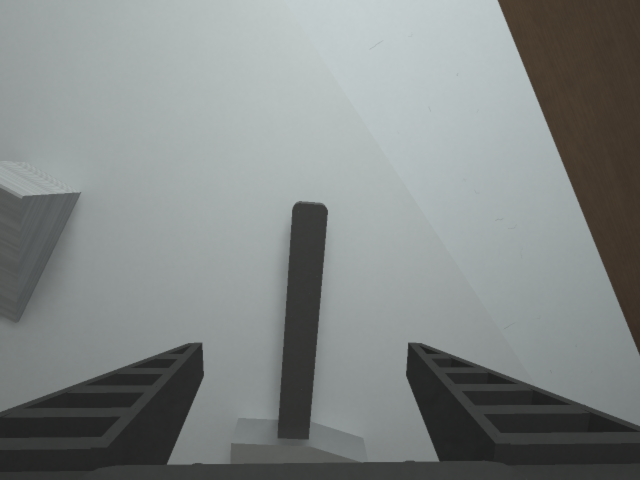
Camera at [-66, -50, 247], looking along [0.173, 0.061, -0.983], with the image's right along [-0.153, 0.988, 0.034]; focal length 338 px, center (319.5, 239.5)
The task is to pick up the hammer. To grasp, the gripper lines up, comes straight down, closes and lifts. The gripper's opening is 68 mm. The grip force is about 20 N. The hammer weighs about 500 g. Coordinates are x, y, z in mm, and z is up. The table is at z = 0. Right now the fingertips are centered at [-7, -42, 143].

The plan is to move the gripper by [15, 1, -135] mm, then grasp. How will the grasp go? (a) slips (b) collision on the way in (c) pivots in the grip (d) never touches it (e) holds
c

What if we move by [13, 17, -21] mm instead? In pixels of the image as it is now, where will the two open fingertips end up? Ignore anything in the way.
[258, 366] and [425, 366]

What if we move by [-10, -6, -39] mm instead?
[218, 289] and [372, 290]
